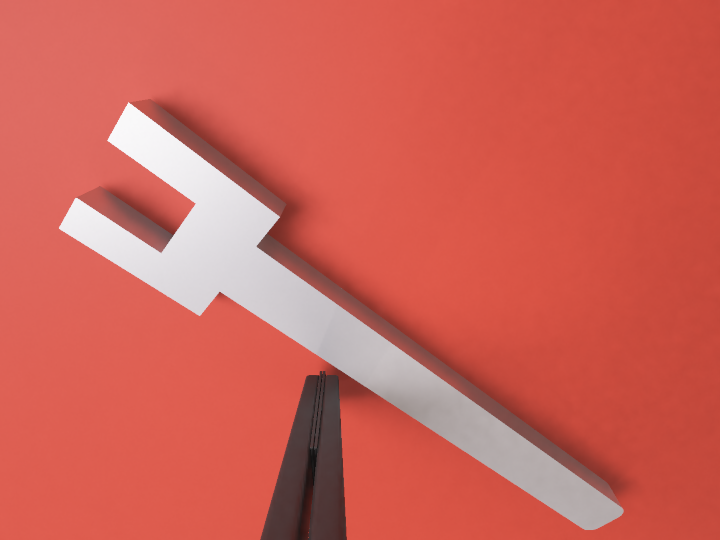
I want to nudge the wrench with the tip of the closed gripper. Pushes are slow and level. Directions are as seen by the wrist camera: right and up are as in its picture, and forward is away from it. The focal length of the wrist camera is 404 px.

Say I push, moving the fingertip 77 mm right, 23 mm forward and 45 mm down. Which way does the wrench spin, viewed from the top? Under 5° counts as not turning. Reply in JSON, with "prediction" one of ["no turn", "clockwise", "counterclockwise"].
{"prediction": "no turn"}

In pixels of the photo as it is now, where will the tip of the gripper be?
[565, 508]

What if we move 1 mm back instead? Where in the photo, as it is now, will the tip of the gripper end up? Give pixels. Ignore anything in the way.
[323, 391]
